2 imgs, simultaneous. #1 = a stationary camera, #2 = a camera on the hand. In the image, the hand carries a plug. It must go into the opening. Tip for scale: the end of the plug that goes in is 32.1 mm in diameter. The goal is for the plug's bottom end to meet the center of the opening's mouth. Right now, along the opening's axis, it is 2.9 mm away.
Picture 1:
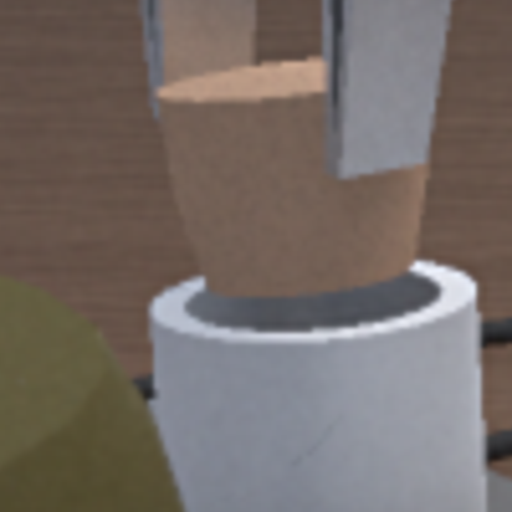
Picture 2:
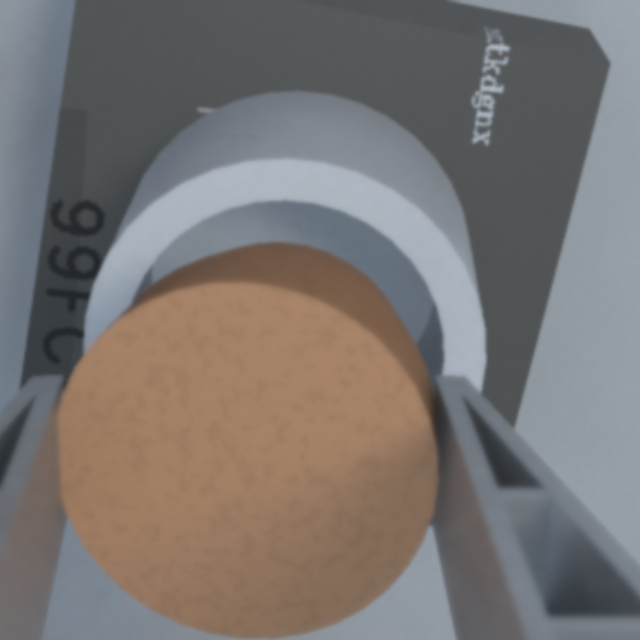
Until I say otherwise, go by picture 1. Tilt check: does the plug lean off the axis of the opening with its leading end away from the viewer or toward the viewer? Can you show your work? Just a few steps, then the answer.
If it were straight, the plug would be seen about 76° from end-on
It's seen about 80° from end-on
Its back end leans 80 - 76 = 4° away from the viewer, so its leading end points toward the viewer
=> toward

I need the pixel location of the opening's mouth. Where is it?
(313, 297)

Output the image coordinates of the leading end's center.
(310, 275)

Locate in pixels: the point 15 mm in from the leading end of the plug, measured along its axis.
(299, 157)

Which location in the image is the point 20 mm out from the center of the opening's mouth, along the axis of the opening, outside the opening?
(305, 141)

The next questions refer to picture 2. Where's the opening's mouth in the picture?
(283, 355)

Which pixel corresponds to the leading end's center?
(280, 367)

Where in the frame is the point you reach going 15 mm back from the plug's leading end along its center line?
(259, 424)

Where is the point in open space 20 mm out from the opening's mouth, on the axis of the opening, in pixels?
(273, 432)

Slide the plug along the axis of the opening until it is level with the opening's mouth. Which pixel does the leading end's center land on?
(282, 357)

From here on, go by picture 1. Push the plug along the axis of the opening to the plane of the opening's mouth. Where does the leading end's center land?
(312, 298)
